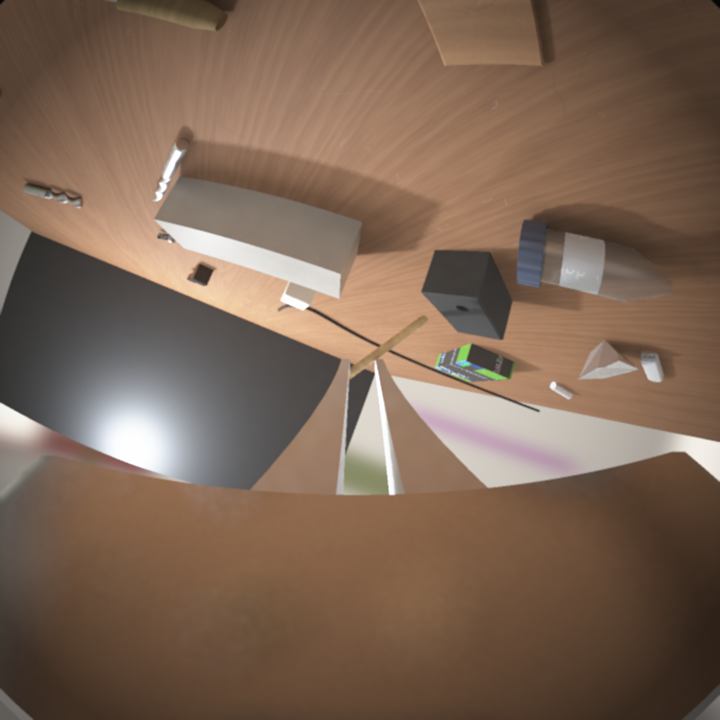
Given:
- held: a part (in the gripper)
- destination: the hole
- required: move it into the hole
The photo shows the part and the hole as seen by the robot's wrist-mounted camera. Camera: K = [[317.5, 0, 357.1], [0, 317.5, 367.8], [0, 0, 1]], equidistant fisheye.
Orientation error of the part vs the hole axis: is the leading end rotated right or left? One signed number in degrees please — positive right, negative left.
34
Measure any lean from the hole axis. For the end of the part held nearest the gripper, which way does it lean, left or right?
left
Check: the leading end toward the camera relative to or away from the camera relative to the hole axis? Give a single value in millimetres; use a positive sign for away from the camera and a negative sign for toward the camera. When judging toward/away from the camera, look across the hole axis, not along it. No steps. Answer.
24.2
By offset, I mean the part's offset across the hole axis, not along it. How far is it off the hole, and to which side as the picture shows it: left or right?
15.3 mm to the left
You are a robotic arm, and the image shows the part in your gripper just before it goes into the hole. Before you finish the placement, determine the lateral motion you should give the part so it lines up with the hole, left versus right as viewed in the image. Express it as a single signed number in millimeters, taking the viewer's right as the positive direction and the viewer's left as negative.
+15.3 mm
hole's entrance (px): (462, 308)
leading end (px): (426, 317)
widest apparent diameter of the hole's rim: 14 px
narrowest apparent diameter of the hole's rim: 5 px
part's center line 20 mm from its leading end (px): (396, 339)
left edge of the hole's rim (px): (455, 306)
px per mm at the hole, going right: 2.2
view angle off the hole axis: 69°
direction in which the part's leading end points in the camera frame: [0.81, -0.59, -0.05]
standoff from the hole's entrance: 1.7 mm
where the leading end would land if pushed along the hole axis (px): (427, 314)
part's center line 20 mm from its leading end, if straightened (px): (415, 352)
